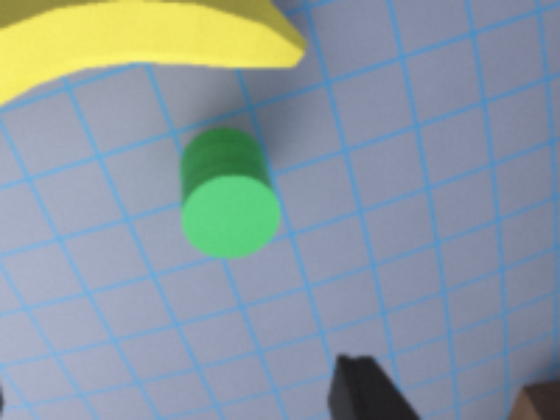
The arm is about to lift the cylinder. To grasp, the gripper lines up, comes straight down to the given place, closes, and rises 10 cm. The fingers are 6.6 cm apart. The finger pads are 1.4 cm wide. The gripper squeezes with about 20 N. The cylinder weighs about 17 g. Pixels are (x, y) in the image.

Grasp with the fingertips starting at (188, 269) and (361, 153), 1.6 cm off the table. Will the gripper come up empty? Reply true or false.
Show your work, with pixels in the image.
Way in: clear.
The fingers overlap it by 1.5 cm from their tips.
They meet a corner or a slope.
That's too steep for friction to hold.
Answer: true
